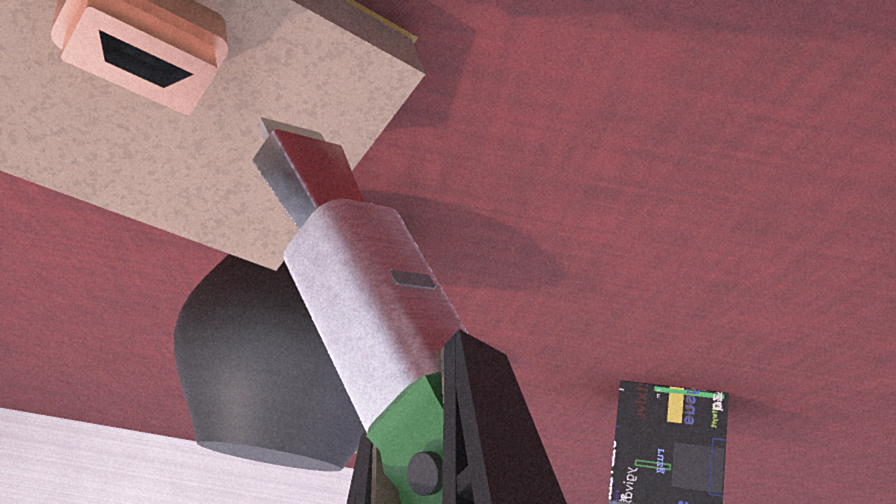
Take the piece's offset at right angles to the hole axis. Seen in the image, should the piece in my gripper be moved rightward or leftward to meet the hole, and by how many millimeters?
Leftward, 22.6 mm
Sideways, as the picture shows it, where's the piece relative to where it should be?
Too far right
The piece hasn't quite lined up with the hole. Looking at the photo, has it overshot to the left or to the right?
It has overshot to the right.
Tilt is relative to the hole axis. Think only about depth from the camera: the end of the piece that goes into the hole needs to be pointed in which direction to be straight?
Away from the camera
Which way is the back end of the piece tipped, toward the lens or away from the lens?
Away from the lens
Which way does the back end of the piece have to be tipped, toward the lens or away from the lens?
Toward the lens
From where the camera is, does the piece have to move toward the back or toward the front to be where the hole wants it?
front
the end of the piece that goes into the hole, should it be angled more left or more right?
right
